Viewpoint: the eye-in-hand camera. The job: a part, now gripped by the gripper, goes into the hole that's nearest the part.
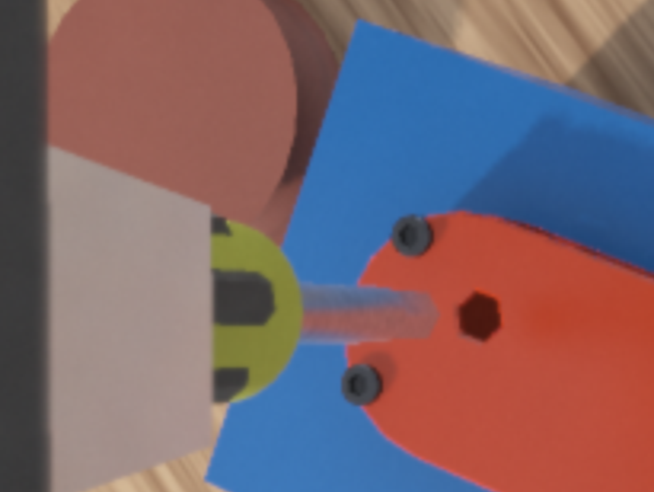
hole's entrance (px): (477, 316)
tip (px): (416, 315)
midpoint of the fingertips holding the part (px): (64, 327)
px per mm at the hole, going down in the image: 8.6
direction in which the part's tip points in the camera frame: [0.24, 0.00, 0.97]
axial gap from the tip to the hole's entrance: 0.0162 m
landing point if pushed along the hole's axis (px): (482, 318)
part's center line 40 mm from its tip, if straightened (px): (208, 306)

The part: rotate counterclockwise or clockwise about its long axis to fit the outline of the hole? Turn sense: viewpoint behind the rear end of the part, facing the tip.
clockwise

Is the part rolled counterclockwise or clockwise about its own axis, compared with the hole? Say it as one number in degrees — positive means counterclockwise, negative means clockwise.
21

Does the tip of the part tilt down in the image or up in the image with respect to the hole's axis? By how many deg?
up, 1 degree

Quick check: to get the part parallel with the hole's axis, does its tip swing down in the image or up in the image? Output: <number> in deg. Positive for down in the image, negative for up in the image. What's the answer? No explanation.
1

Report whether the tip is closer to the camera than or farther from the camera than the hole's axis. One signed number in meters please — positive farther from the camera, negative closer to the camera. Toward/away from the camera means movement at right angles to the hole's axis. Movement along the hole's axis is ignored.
-0.0006

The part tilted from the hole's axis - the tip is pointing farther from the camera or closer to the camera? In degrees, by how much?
farther, 6 degrees

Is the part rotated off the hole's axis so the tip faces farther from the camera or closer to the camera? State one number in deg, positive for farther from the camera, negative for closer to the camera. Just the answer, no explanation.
6
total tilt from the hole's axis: 6 degrees
